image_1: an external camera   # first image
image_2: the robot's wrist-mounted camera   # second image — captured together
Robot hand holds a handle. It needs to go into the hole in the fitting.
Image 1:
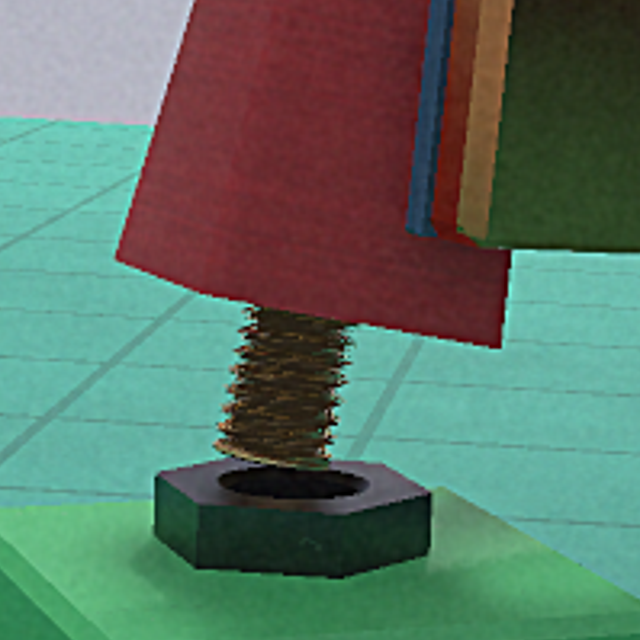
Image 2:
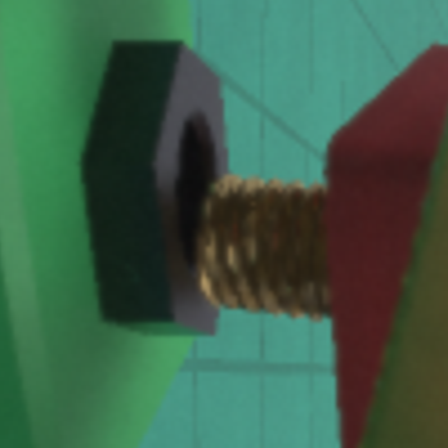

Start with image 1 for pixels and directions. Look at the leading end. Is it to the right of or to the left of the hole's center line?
left
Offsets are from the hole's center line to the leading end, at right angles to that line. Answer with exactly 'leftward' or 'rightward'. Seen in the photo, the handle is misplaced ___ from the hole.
leftward
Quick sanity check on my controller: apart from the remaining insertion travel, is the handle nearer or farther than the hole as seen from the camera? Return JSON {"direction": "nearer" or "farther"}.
{"direction": "farther"}
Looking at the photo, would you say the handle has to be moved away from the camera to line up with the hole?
No
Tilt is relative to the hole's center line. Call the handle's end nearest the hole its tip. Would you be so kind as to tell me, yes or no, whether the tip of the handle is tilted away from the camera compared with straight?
No
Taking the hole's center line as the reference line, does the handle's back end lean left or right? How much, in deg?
9 degrees right
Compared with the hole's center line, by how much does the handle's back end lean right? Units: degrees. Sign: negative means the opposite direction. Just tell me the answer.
9
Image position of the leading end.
[270, 460]
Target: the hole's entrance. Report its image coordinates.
[293, 482]
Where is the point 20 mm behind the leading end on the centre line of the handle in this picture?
[321, 221]
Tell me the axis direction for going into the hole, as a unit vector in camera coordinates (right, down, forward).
[-0.06, 0.98, 0.16]
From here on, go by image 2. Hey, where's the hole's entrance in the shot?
[198, 193]
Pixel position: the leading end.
[219, 240]
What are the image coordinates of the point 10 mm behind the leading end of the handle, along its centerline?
[350, 255]
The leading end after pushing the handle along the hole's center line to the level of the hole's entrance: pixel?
[206, 240]
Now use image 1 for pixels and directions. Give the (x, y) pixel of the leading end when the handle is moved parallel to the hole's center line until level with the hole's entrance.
[270, 472]
